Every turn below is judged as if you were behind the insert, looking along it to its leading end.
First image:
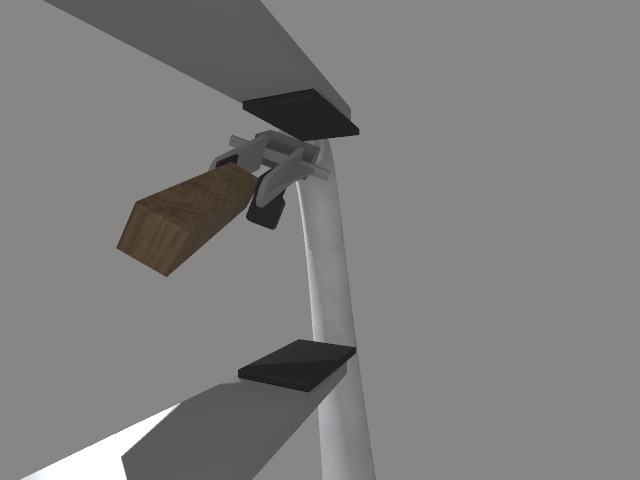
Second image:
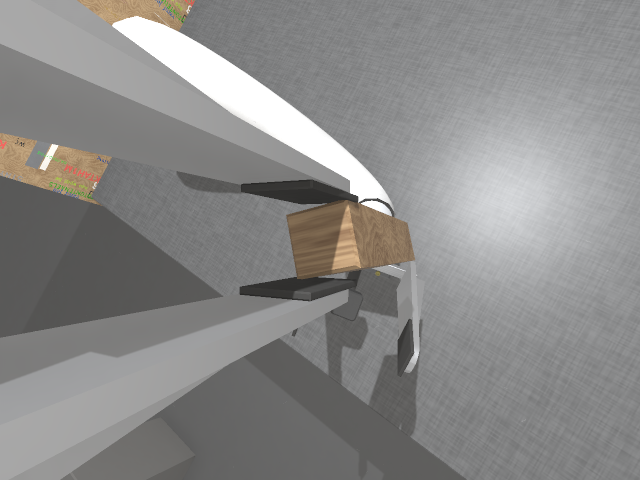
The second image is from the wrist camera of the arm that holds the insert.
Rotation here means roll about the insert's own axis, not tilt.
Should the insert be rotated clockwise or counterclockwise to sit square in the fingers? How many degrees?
Clockwise, 13°
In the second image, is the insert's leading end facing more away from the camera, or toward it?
Away
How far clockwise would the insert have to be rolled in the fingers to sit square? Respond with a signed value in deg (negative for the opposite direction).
13
